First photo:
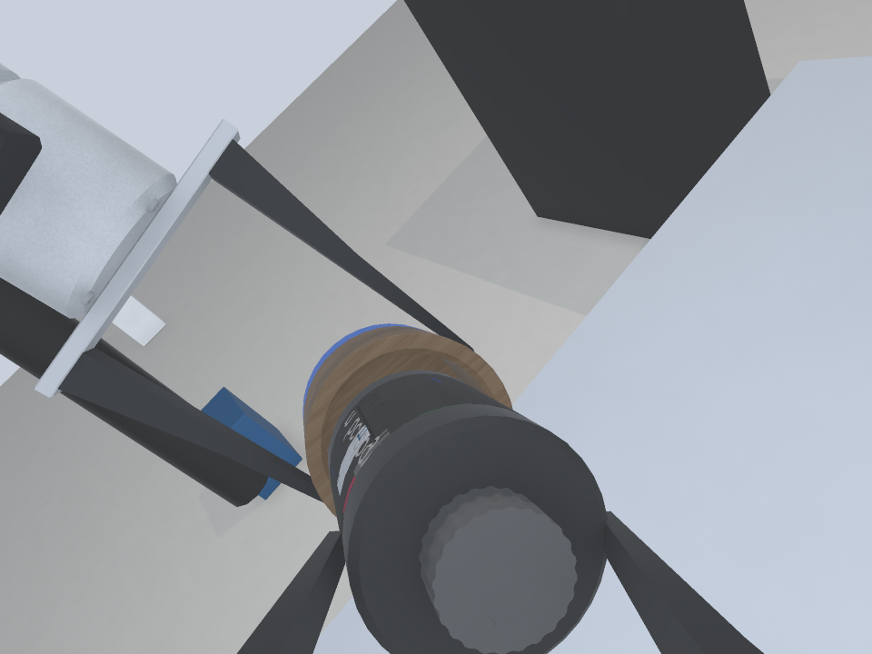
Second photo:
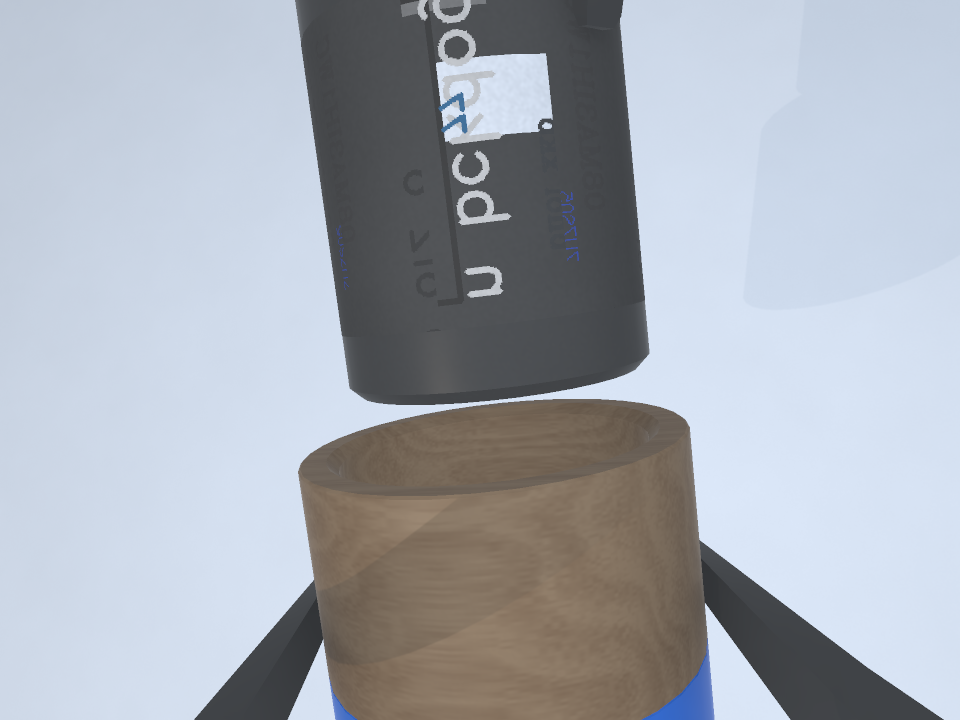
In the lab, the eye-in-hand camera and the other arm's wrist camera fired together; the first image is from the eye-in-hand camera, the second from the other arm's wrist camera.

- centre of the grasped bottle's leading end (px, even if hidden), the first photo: (415, 455)
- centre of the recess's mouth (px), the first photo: (414, 440)
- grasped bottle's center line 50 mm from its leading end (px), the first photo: (455, 509)
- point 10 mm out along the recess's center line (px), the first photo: (420, 447)
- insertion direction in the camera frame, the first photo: [-0.20, -0.07, 0.98]
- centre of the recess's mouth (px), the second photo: (491, 436)
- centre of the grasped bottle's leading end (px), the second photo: (498, 376)
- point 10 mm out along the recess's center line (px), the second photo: (485, 383)
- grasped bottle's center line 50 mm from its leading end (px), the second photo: (466, 98)
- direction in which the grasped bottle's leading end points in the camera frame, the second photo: [0.12, 0.99, 0.11]
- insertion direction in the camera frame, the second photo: [0.12, 0.99, 0.11]
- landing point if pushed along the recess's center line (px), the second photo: (505, 434)
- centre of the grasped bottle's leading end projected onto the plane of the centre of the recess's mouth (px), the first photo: (409, 446)
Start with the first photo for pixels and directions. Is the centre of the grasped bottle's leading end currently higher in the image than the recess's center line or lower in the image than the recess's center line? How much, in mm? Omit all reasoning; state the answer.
lower, 2.1 mm
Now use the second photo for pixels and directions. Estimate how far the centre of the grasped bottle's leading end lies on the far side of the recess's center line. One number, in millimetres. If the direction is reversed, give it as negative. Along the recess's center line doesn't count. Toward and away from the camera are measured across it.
-0.2
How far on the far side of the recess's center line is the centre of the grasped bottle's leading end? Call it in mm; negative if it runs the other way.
-0.2
